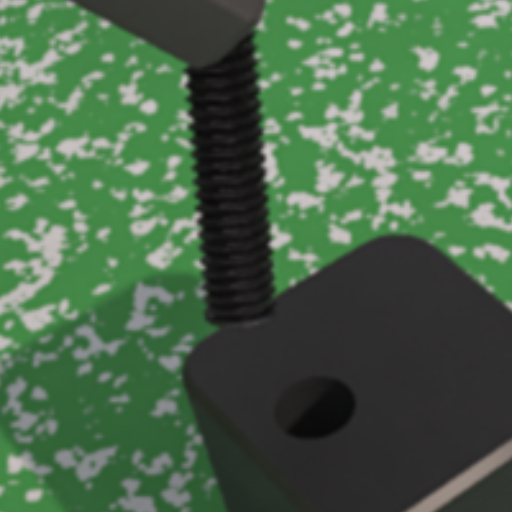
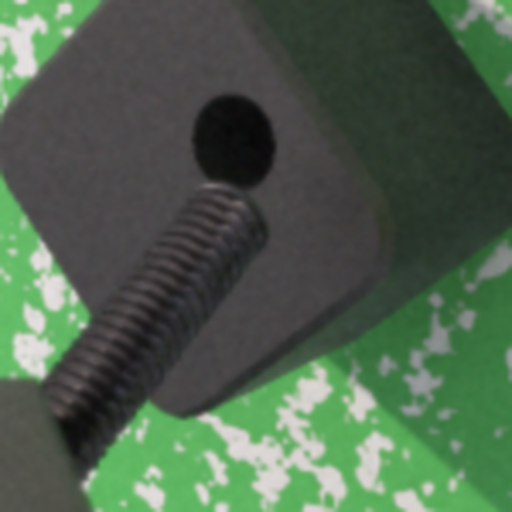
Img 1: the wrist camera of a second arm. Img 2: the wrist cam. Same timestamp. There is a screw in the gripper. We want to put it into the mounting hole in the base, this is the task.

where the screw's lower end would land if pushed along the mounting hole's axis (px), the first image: (259, 382)
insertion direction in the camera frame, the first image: [0.06, 0.64, 0.76]
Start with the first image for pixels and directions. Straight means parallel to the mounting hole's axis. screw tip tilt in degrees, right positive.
-10
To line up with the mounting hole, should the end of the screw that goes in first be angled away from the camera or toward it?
away
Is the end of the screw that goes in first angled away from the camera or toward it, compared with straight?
toward
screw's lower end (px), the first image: (241, 318)
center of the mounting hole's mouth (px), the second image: (233, 143)
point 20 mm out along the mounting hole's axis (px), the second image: (130, 174)
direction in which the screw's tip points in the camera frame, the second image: [0.57, -0.71, 0.41]
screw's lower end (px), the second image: (231, 215)
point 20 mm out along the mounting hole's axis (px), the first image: (289, 306)
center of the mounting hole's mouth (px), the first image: (314, 407)
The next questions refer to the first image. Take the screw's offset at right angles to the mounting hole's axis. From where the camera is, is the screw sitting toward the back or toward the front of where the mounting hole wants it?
back
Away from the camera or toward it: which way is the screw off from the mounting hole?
away
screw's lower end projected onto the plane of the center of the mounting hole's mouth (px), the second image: (295, 192)
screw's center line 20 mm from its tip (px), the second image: (133, 341)
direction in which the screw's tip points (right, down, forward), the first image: [0.01, 0.94, 0.35]
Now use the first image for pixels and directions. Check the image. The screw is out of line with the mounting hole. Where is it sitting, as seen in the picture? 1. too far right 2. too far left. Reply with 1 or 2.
2
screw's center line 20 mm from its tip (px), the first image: (229, 170)
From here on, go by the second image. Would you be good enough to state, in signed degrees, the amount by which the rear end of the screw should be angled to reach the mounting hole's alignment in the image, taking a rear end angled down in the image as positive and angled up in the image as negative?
-27°
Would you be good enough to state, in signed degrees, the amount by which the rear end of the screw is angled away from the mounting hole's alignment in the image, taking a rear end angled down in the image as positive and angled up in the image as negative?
+27°
